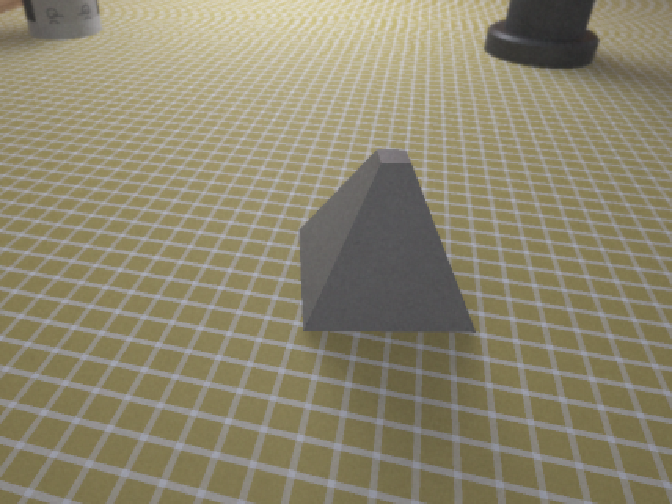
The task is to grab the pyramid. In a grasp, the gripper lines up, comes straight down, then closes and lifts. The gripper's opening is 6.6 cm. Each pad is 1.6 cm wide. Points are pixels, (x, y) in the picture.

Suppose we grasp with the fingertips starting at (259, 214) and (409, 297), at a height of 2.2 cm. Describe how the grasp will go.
It slips out as the fingers close.
